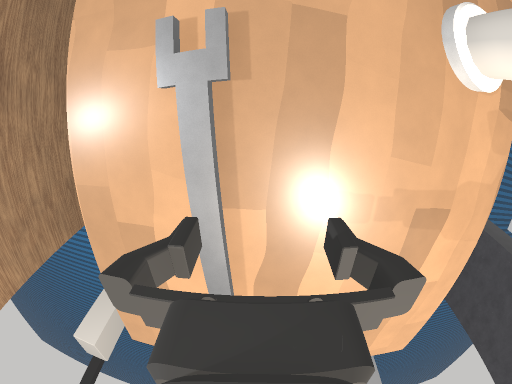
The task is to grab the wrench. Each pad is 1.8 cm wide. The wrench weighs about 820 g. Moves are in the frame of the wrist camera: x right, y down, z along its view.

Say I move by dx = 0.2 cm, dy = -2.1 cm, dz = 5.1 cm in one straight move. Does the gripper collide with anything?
Yes.

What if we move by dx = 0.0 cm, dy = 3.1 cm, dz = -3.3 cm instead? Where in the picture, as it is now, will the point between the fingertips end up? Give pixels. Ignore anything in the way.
[264, 312]

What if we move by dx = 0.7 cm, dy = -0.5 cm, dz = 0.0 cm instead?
[275, 224]
